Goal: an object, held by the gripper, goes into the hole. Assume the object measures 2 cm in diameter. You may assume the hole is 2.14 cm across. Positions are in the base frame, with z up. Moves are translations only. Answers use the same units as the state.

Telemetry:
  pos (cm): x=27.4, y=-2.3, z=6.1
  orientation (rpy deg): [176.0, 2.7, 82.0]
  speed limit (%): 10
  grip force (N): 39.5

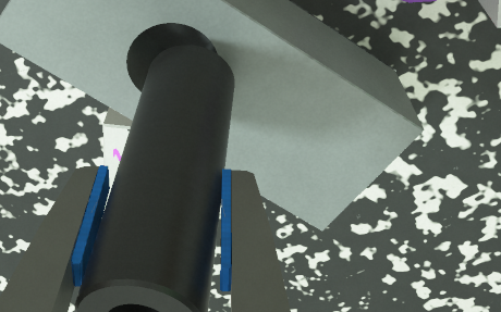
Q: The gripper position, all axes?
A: x=27.4, y=-2.3, z=6.1
